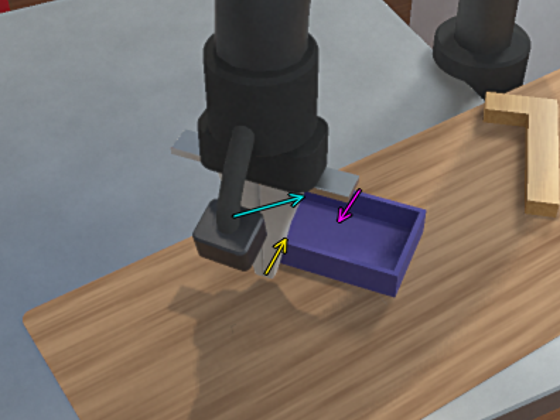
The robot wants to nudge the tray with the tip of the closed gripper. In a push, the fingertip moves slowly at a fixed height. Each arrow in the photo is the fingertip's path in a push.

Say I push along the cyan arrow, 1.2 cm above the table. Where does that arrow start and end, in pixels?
From [234, 216] to [302, 196]

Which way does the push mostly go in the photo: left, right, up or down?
right

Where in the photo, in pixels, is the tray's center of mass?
[333, 234]

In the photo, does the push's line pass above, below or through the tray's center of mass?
Above it

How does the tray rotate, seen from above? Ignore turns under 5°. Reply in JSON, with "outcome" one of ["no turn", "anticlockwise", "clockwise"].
{"outcome": "clockwise"}
